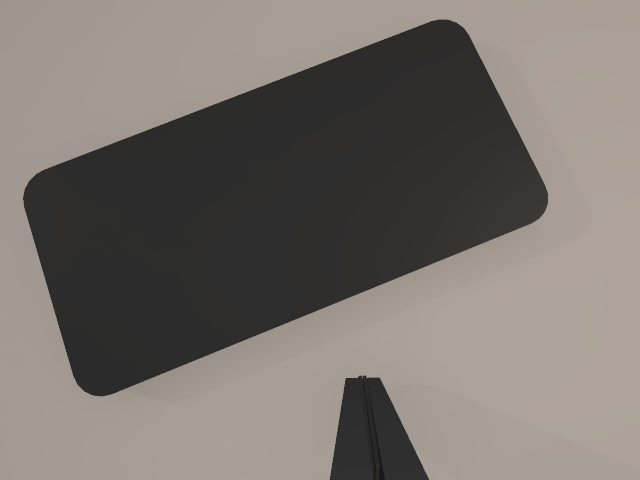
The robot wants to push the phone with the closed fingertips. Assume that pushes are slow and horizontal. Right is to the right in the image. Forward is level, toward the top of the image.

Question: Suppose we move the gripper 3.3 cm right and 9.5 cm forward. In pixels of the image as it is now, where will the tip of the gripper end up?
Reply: (453, 102)

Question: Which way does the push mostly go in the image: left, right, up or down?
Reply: up

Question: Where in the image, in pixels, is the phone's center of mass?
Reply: (283, 199)

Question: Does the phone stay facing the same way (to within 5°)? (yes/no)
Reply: no
